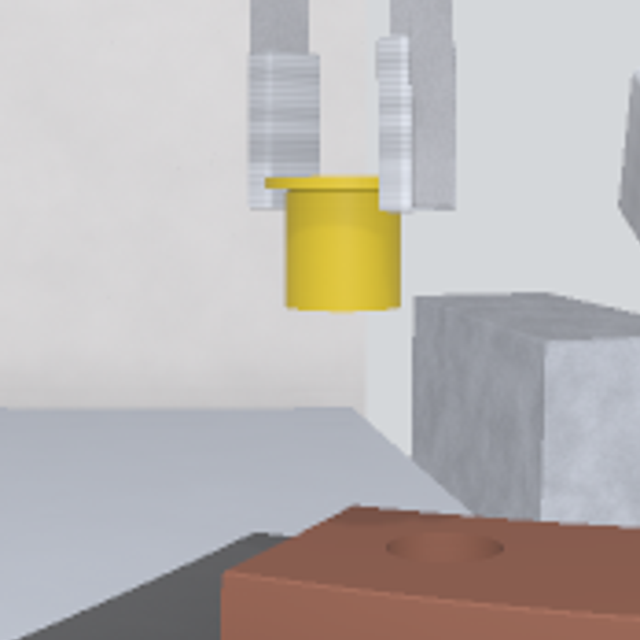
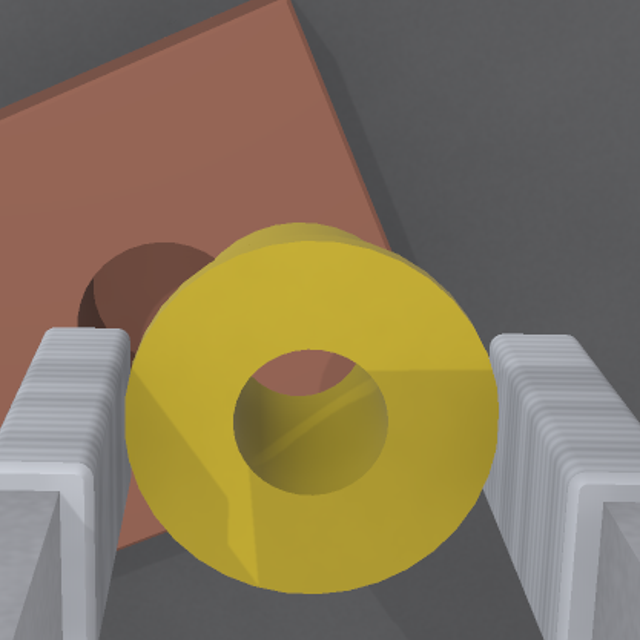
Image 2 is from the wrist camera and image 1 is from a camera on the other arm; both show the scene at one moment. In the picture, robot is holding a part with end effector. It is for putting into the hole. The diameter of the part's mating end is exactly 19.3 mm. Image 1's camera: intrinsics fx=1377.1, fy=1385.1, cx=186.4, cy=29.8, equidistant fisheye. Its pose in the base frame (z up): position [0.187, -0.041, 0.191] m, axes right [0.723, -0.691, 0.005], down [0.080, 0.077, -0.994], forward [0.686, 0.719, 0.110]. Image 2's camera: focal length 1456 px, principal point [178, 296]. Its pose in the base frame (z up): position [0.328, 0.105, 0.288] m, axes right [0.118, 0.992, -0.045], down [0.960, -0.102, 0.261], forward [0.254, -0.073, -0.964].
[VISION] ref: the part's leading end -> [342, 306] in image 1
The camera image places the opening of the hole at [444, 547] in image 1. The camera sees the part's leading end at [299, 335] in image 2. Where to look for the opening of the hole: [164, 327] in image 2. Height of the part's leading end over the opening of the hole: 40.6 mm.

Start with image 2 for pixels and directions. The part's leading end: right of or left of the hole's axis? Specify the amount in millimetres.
right, 13.5 mm

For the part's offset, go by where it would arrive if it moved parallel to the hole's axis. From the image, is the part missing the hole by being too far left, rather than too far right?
No

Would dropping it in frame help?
Yes

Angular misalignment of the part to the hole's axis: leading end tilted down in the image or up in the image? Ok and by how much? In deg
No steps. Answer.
0°
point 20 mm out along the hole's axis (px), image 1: [447, 430]
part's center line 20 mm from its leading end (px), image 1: [343, 185]
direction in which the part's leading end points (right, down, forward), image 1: [0.00, 0.99, -0.11]
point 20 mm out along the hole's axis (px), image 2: [153, 384]
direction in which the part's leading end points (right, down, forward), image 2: [0.04, -0.26, 0.96]
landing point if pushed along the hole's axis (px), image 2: [286, 230]
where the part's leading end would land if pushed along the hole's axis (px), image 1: [339, 544]

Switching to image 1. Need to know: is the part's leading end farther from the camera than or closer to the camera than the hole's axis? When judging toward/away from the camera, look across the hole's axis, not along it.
farther

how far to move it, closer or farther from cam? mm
closer, 1.3 mm
